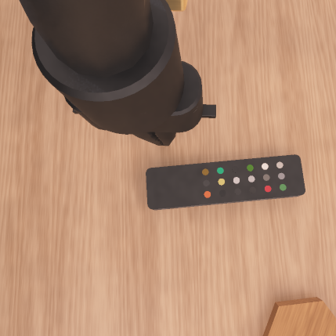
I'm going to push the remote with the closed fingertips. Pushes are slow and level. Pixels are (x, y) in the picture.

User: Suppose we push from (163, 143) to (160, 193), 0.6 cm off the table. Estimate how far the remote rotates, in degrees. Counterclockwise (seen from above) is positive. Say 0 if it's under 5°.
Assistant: 18

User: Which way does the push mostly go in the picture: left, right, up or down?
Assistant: down
